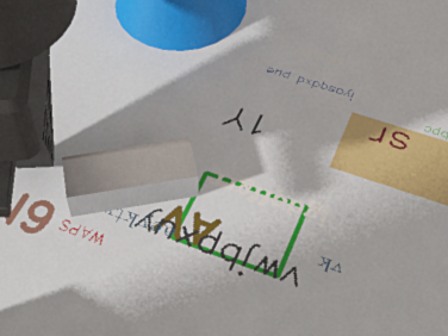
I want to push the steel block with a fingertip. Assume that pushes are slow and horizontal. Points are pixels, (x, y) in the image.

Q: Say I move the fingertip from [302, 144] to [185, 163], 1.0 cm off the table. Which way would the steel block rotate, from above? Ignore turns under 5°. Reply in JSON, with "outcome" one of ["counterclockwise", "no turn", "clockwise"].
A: {"outcome": "no turn"}
